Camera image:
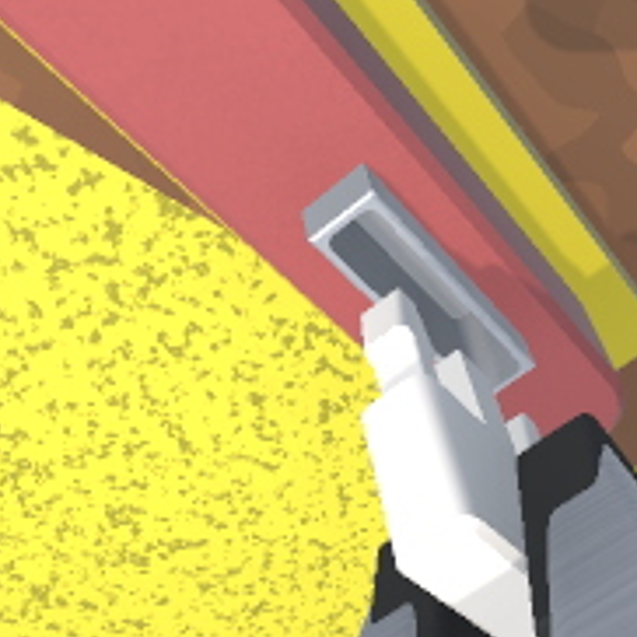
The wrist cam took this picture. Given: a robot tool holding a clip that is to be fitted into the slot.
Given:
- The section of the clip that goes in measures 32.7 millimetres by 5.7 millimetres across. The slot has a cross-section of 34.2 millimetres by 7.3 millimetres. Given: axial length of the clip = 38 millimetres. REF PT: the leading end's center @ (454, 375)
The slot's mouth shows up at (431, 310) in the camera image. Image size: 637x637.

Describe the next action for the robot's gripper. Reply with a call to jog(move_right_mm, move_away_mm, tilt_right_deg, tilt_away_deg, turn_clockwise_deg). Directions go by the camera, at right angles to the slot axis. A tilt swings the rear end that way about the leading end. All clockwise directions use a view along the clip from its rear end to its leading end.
jog(0.0, 0.0, 0, 0, 0)
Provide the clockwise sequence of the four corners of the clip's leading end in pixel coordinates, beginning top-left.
(358, 317), (398, 287), (536, 425), (500, 449)
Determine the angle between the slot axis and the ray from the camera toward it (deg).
38.1°
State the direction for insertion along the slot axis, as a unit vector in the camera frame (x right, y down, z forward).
[-0.22, -0.71, 0.67]
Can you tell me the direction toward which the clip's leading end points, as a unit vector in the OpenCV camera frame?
[-0.22, -0.71, 0.67]
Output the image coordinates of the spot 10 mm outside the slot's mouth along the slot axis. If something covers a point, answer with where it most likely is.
(448, 358)
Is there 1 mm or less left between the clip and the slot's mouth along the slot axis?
No
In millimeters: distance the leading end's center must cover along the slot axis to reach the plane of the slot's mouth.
13.1 mm
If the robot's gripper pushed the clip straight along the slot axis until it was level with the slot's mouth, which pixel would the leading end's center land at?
(431, 310)
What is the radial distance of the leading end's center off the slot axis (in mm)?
0.0 mm
